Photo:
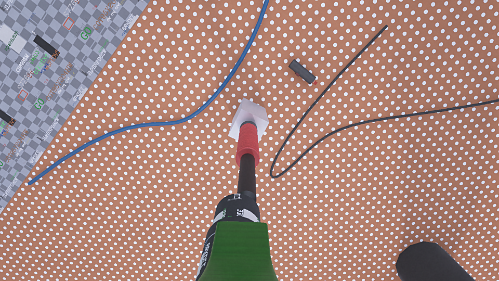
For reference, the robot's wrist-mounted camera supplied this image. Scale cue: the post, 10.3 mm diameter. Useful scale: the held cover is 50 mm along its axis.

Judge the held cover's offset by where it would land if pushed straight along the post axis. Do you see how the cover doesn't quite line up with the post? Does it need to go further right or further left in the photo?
It needs to go further right.
